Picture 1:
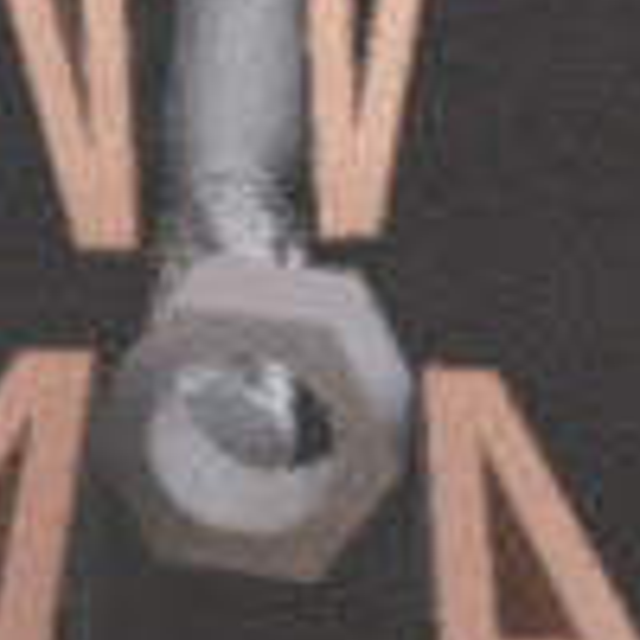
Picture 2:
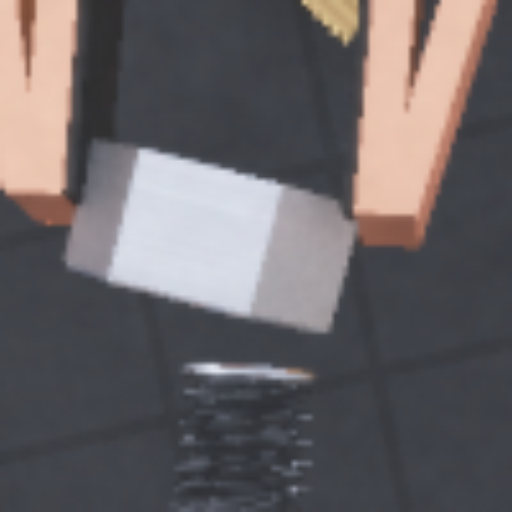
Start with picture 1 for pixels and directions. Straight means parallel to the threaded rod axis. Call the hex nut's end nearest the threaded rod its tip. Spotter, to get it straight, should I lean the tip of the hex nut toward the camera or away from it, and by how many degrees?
Toward the camera, 3°

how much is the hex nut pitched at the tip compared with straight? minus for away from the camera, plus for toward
-3°

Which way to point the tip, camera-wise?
Toward the camera.

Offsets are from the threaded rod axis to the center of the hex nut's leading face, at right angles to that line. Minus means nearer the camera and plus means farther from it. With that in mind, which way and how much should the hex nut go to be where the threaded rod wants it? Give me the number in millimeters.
+6.8 mm

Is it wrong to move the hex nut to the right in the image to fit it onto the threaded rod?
Yes

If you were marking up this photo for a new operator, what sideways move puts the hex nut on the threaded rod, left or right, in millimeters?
Left, 3.2 mm

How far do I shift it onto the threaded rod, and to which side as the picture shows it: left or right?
3.2 mm to the left

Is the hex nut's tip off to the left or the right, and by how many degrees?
The right, 11°
